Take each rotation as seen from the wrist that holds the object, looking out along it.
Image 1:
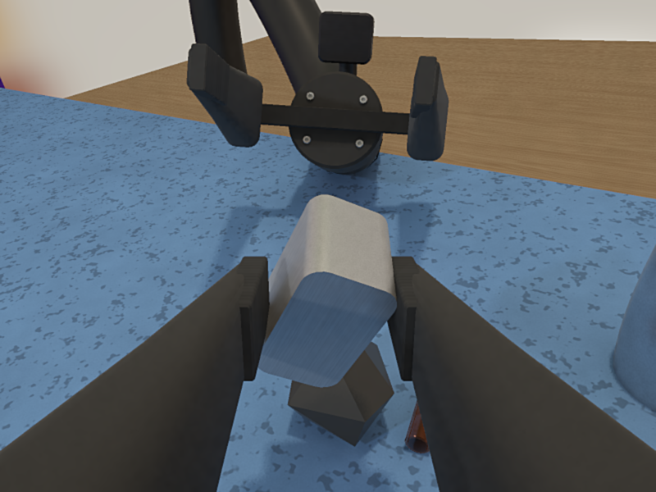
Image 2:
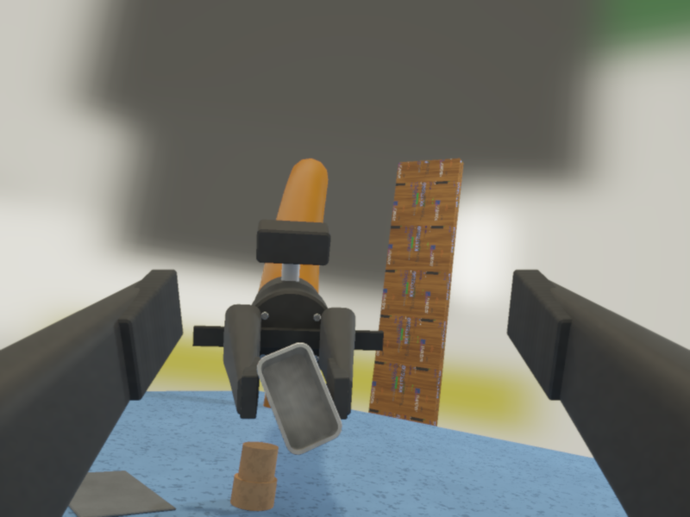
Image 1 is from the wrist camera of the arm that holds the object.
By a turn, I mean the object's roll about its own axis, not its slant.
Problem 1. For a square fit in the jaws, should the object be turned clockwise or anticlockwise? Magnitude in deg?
24.0° anticlockwise

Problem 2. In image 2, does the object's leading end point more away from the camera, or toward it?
toward
